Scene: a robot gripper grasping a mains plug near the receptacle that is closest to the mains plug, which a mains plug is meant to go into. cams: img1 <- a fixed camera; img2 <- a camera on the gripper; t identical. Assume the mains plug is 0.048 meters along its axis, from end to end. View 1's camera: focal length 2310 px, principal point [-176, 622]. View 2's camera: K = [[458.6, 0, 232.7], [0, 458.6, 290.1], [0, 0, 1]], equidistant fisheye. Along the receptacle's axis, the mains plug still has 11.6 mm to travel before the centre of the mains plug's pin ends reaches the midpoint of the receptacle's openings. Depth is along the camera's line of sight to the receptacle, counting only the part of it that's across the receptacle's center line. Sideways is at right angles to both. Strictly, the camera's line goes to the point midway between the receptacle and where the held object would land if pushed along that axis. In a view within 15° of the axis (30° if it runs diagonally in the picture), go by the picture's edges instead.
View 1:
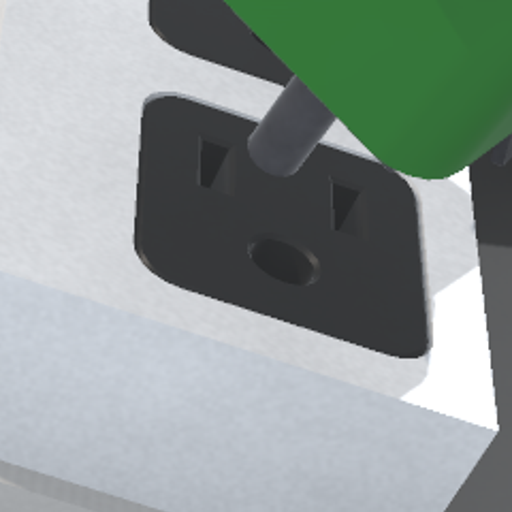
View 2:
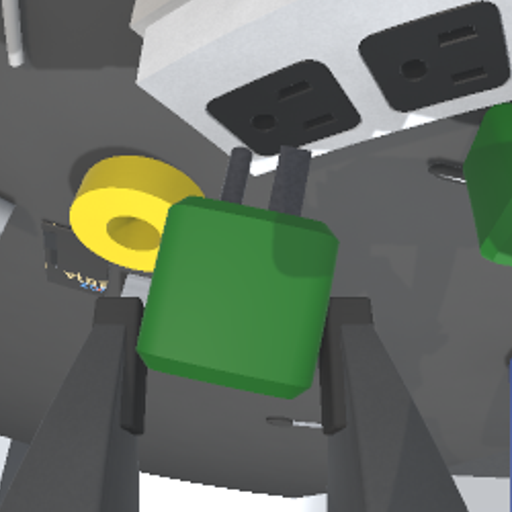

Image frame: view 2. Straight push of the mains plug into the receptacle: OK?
Not yet. Tilt the mains plug's rear end 13 deg right and 10 deg toward the camera, pivoting on its leading end. Twist it 35 deg counterclockwise, as seen from its rear end. Shift the mains plug 4 mm right and 1 mm away from the camera. Then guide it straight in.
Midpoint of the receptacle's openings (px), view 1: [283, 219]
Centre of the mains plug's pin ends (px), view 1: [315, 125]
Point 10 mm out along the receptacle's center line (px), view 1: [333, 127]
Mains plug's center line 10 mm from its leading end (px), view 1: [372, 49]
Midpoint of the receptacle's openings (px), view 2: [286, 114]
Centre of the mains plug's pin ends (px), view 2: [269, 155]
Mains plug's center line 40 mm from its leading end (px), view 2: [230, 341]
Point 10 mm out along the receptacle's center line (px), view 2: [288, 150]
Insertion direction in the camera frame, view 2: [0.00, -0.95, 0.30]
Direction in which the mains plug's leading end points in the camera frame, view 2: [0.21, -0.97, 0.10]
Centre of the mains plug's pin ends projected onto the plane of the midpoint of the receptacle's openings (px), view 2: [267, 114]
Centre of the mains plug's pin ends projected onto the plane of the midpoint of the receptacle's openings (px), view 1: [258, 233]
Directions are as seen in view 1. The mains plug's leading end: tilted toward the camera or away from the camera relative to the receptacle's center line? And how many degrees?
Away, 15 deg
